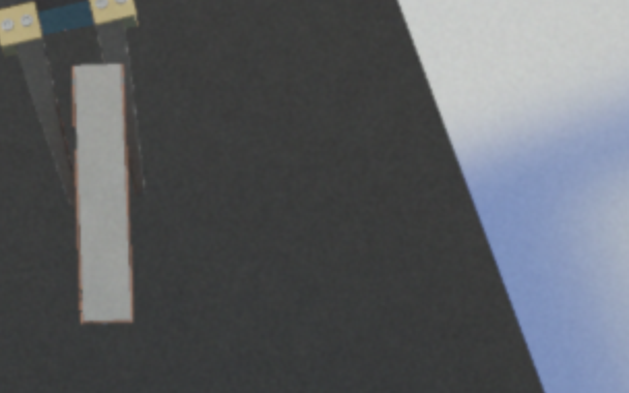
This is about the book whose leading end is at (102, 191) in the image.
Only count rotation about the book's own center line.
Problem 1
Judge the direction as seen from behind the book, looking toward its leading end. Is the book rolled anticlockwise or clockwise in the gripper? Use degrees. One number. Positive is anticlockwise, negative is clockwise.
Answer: 11

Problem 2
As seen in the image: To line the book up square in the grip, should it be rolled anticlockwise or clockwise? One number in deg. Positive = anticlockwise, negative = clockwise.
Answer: 11

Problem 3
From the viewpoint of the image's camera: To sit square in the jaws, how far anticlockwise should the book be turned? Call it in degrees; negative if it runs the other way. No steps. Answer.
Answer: 11

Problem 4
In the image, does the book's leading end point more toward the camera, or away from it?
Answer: toward

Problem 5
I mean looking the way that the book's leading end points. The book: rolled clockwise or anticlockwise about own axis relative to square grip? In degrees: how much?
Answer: 11° anticlockwise
